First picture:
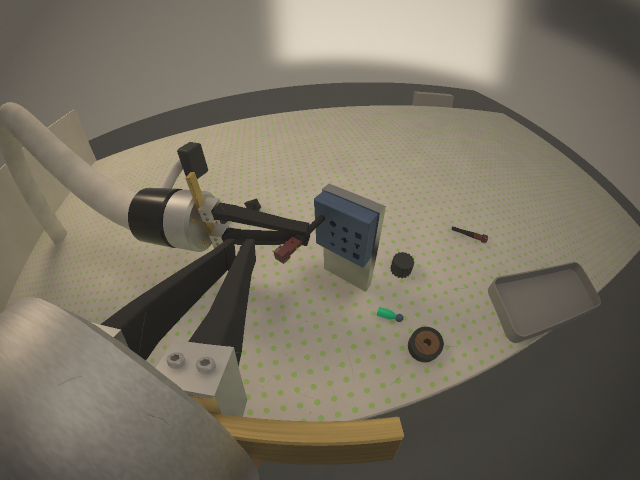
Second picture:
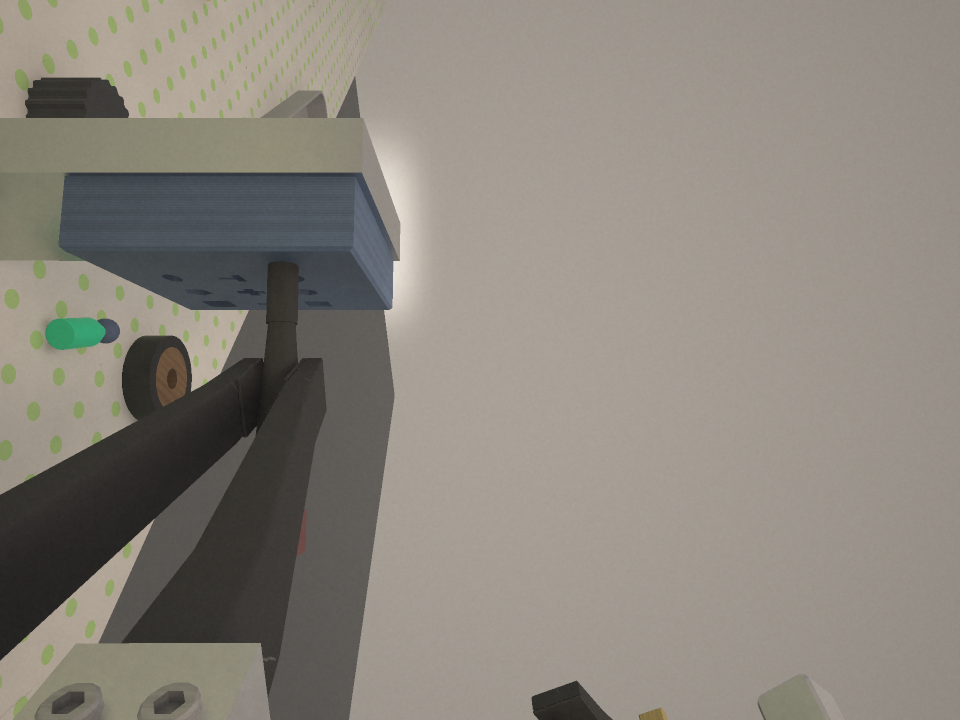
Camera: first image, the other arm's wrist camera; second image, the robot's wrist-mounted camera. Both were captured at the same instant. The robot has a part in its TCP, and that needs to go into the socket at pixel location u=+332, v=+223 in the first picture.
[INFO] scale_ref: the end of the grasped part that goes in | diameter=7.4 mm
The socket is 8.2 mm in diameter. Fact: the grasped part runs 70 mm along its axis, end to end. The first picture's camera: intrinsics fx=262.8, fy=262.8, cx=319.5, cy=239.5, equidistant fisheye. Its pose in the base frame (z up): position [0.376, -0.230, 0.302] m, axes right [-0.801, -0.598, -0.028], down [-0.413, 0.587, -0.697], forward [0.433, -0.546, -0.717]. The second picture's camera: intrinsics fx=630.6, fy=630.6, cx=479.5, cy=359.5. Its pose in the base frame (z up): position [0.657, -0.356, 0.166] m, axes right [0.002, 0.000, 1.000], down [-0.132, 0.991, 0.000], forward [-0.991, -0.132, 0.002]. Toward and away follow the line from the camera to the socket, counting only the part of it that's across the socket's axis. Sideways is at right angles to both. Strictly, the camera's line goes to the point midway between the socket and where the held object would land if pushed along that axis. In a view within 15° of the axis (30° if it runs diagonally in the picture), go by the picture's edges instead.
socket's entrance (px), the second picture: (289, 278)
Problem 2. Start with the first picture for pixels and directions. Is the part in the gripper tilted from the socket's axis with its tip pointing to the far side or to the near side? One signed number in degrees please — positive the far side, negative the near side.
1
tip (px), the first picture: (322, 217)
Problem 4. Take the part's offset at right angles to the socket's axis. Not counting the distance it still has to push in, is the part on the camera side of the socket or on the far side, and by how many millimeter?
On the far side, 5 mm.
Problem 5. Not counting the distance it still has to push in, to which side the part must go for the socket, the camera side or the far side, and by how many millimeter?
To the camera side, 5 mm.
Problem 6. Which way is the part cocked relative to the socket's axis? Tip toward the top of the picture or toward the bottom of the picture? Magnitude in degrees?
0°
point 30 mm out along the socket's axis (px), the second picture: (284, 389)
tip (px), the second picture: (283, 265)
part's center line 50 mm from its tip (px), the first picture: (292, 245)
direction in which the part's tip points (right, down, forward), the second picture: [-0.02, -0.99, 0.12]
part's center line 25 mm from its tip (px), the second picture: (280, 365)
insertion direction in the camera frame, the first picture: [0.60, -0.59, 0.55]
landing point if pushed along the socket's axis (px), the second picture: (283, 264)
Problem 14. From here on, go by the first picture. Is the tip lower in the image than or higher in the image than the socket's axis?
higher
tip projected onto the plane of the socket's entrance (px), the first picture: (322, 217)
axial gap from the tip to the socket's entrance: 0 mm
